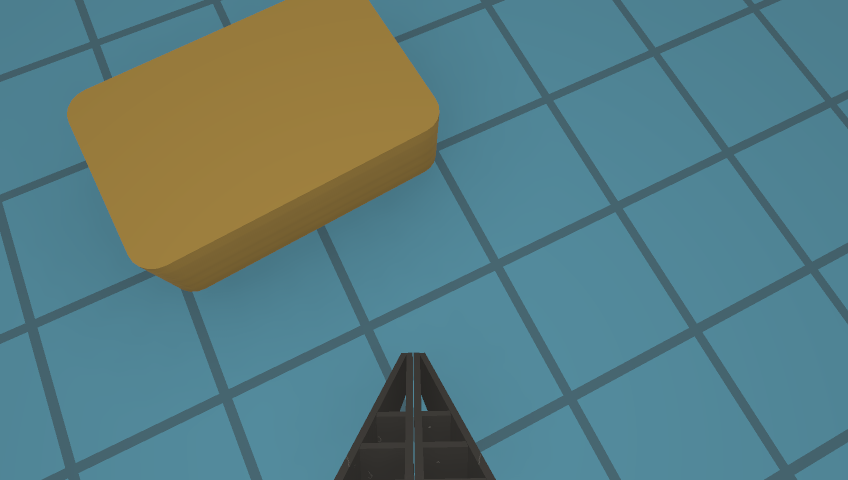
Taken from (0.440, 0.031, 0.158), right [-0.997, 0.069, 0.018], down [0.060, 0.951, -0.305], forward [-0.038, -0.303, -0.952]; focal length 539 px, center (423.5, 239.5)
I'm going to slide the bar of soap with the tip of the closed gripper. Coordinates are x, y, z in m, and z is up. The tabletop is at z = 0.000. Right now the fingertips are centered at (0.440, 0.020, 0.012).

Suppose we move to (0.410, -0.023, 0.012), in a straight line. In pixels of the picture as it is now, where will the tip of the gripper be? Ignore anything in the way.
(506, 209)

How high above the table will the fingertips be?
0.012 m

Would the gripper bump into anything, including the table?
No.

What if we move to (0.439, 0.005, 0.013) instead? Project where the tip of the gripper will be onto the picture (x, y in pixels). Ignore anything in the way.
(412, 312)

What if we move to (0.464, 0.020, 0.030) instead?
(308, 373)

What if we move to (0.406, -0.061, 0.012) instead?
(503, 97)

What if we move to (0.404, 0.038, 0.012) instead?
(555, 433)
